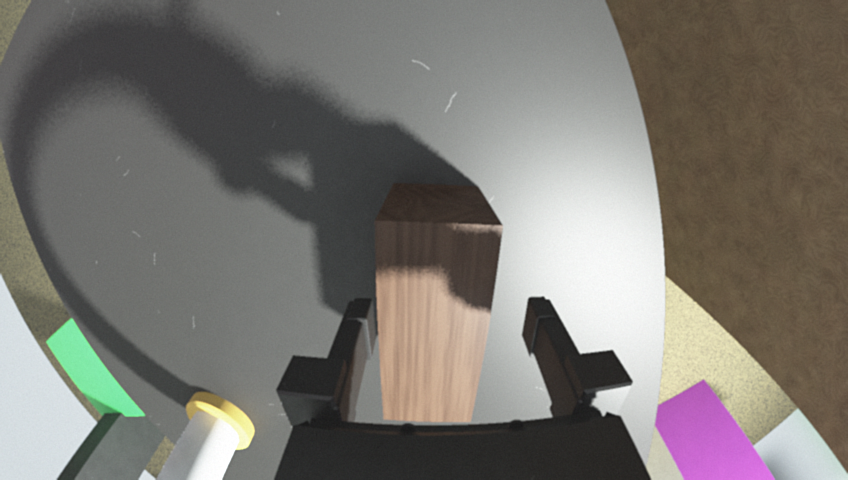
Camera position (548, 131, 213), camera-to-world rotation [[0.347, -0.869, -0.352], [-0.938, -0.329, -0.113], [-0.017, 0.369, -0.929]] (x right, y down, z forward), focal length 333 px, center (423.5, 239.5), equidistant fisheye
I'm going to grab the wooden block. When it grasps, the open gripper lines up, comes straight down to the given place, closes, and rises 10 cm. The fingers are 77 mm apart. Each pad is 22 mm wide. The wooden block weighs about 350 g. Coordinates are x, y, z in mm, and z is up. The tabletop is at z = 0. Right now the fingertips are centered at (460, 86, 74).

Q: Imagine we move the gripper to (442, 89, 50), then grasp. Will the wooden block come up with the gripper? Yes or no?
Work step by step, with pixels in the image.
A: Open fingertips: (368, 317) and (497, 316)
Their height above the table: 50 mm
Way in: clear.
The fingers overlap it by 28 mm from their tips.
Width at the pads: 55 mm
Once gripped, the pads press on it head-on.
Weight: about 350 g
Center of mass: (432, 304), 2 mm horizontally from the middle of where it's gripped
The pads can hold that.
Answer: Yes
